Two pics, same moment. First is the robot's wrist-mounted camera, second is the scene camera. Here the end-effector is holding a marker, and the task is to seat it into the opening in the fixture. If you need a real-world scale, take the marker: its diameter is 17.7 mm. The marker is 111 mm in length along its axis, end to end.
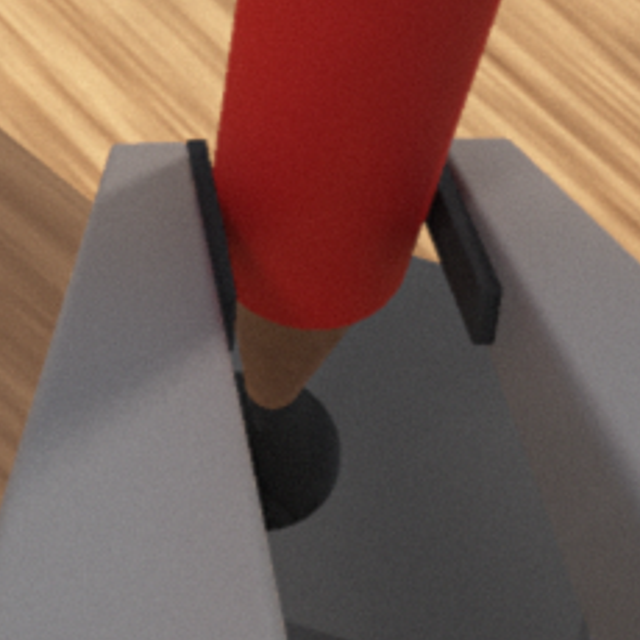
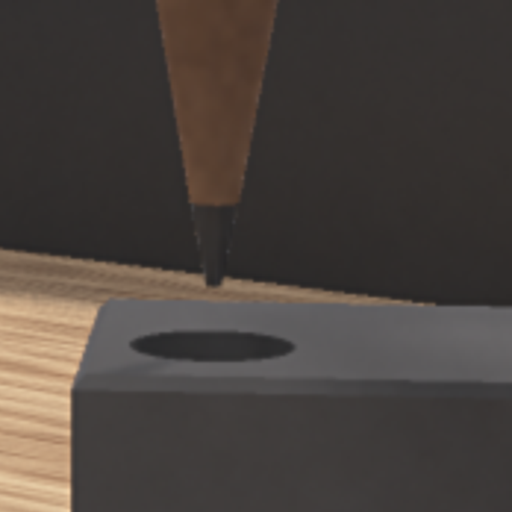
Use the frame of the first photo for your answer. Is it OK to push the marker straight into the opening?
Yes. It's lined up and straight, so push it straight in.
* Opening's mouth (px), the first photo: x=255, y=448
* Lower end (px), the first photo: x=262, y=423
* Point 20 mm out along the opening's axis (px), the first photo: x=276, y=363
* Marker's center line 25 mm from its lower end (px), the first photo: x=290, y=306
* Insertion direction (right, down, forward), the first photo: [-0.08, 0.58, 0.81]
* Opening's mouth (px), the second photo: x=212, y=345
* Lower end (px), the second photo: x=213, y=286
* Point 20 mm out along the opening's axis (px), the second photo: x=214, y=163
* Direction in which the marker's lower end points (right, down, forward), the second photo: [-0.02, 0.95, 0.31]
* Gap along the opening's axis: 6.7 mm
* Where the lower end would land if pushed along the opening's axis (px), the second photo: x=213, y=346
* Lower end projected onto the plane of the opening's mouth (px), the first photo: x=255, y=450
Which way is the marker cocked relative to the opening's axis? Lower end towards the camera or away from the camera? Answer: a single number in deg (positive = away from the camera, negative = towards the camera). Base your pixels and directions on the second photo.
0.0
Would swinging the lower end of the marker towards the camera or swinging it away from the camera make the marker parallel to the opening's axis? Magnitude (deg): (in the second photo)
0.0°
